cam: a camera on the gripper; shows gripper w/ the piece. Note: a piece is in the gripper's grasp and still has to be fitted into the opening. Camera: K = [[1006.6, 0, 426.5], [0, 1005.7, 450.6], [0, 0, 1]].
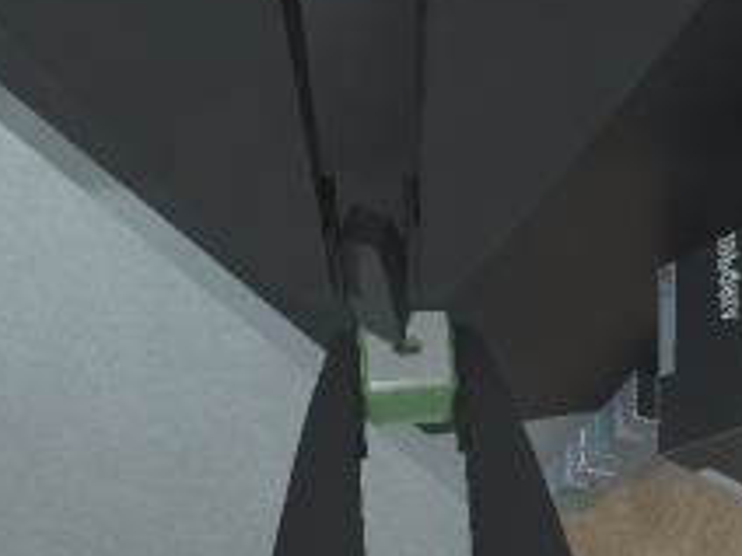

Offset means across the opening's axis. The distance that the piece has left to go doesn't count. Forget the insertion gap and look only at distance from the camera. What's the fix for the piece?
Move it away from the camera.

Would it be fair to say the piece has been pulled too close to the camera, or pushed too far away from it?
pulled

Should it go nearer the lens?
No

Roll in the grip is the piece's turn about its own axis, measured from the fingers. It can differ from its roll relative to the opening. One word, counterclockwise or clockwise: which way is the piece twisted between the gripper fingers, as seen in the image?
clockwise

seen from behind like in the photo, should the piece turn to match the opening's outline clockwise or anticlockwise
anticlockwise

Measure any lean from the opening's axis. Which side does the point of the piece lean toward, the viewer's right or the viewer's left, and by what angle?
The viewer's right, 5°

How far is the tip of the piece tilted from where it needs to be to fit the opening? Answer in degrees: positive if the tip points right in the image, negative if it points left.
+5°

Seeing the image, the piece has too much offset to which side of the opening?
The left

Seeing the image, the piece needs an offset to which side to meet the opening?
The right
